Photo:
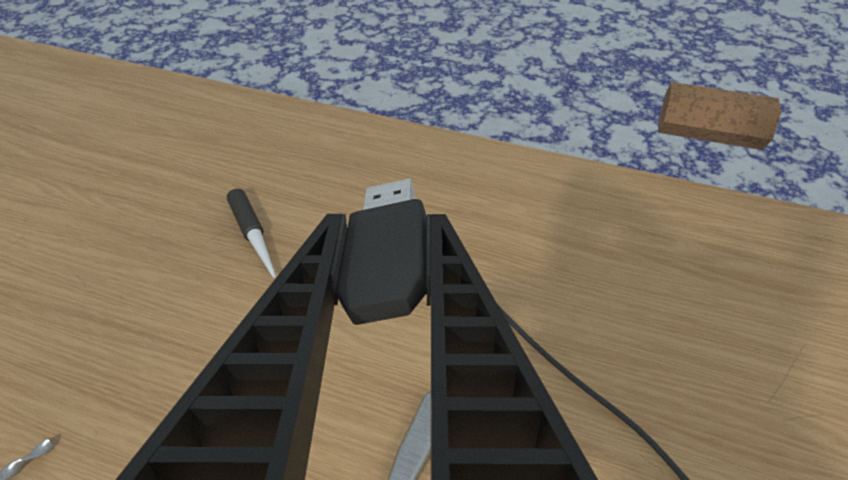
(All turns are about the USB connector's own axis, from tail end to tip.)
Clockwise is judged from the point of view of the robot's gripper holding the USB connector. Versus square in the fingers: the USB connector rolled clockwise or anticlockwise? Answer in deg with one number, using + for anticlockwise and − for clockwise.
15
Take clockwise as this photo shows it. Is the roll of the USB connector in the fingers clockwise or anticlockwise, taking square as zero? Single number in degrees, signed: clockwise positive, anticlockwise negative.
-15
